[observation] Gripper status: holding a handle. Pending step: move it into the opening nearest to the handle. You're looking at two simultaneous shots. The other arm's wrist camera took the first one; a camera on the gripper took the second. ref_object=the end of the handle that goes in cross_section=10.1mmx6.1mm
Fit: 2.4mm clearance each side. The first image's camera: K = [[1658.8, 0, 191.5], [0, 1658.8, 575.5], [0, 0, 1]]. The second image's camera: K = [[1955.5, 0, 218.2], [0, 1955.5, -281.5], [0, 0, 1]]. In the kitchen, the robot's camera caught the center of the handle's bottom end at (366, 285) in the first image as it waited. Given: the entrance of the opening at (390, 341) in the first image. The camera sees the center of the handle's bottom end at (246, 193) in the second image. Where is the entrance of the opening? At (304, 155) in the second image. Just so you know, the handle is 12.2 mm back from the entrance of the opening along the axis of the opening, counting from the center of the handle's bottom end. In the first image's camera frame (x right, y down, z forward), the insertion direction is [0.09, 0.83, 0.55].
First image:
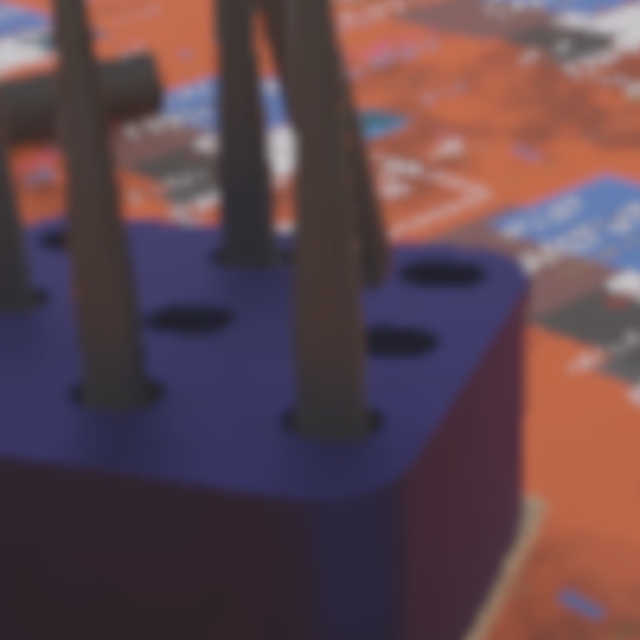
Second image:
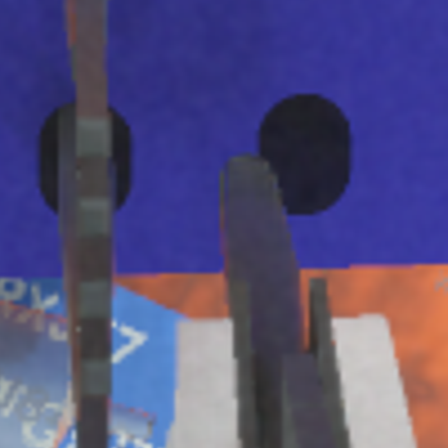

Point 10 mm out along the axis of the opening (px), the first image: (389, 278)
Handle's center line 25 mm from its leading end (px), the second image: (255, 244)
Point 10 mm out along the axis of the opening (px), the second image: (314, 188)
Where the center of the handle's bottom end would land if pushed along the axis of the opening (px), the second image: (236, 151)
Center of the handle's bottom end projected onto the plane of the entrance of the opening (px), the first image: (369, 364)
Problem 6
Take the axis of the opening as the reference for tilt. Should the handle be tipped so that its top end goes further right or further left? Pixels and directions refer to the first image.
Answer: right
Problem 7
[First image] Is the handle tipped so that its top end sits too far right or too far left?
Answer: left
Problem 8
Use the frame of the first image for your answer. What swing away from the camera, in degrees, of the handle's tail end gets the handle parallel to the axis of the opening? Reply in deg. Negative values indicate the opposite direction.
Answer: -1
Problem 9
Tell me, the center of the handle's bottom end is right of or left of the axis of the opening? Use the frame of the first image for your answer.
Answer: Left
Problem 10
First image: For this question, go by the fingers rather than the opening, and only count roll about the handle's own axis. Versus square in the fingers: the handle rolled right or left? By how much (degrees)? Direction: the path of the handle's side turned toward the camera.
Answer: 0°
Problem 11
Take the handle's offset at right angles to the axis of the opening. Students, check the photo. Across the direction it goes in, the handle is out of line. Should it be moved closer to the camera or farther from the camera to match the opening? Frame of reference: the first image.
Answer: Farther
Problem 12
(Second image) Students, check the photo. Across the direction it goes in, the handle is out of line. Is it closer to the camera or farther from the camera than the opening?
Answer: Closer
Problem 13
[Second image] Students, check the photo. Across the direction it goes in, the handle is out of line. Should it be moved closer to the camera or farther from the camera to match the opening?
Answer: Farther
